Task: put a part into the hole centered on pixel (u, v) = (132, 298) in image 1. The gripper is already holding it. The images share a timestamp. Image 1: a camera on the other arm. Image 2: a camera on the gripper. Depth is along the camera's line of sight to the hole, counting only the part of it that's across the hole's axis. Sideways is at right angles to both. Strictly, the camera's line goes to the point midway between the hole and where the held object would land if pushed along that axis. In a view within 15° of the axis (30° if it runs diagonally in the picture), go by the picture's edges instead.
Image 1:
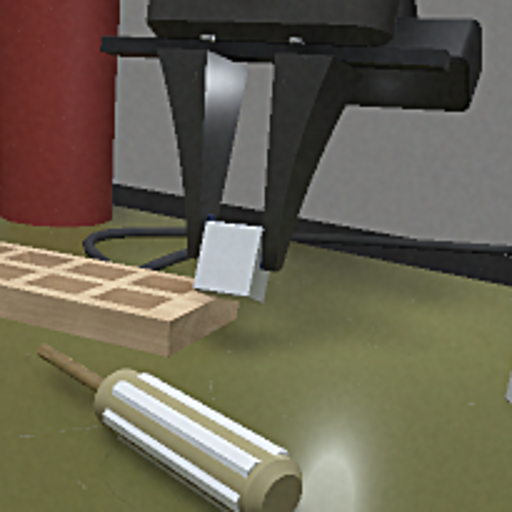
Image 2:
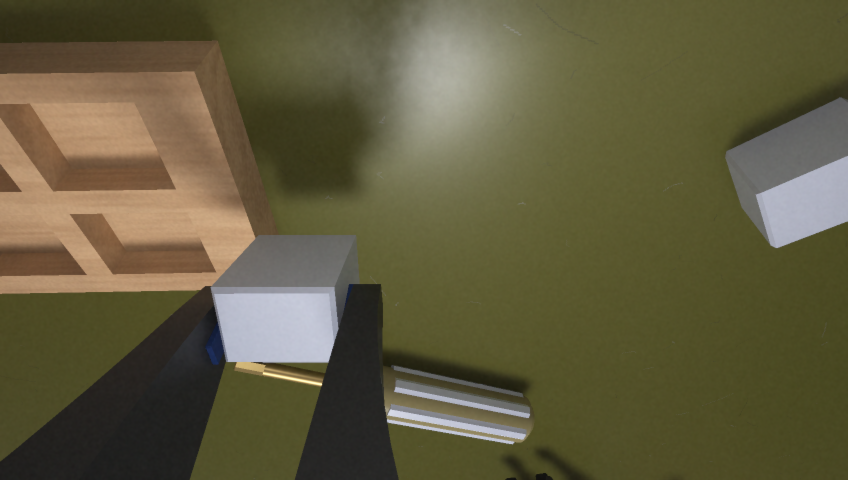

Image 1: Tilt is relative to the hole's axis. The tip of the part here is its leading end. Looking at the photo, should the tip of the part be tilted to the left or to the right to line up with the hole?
To the right.
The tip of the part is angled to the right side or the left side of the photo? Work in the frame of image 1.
It is angled to the left side.
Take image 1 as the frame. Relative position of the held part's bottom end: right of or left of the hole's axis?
right
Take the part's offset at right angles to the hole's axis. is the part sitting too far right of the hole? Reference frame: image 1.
yes
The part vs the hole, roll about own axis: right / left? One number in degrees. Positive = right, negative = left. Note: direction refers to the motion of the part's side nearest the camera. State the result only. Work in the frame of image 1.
0
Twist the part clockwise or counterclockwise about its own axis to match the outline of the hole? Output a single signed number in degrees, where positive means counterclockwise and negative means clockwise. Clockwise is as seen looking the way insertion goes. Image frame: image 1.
0
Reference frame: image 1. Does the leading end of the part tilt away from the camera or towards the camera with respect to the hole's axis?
towards
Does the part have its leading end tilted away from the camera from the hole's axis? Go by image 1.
no
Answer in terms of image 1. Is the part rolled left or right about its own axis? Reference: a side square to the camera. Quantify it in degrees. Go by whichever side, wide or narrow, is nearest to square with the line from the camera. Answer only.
23° left
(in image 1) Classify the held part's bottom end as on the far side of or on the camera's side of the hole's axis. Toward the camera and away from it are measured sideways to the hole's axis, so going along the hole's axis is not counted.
camera's side
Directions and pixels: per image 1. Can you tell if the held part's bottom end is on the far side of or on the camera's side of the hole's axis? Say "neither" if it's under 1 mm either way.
camera's side
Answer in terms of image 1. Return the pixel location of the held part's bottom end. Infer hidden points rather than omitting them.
(227, 297)
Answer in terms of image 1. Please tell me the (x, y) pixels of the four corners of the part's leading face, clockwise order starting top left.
(195, 290), (246, 298), (259, 304), (210, 296)
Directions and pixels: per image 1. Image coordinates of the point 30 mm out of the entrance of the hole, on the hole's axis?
(134, 225)
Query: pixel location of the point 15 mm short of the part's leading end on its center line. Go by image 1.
(235, 259)
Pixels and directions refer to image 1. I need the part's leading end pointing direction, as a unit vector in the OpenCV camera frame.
[-0.20, 0.98, 0.03]
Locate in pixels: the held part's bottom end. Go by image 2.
(311, 265)
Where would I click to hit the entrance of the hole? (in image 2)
(147, 245)
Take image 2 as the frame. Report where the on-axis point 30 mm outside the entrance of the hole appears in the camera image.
(88, 347)
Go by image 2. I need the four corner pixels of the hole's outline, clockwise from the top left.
(69, 214), (187, 212), (216, 272), (112, 274)
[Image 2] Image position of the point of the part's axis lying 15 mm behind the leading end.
(294, 296)
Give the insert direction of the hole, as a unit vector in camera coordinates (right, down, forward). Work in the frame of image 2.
[-0.02, -0.70, 0.72]
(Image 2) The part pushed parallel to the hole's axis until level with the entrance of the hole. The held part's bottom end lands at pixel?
(316, 242)
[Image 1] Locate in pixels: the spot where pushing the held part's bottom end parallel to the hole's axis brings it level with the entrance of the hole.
(226, 317)
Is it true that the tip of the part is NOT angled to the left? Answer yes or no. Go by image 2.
yes
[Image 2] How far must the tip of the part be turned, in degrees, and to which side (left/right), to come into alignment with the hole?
12 degrees, left
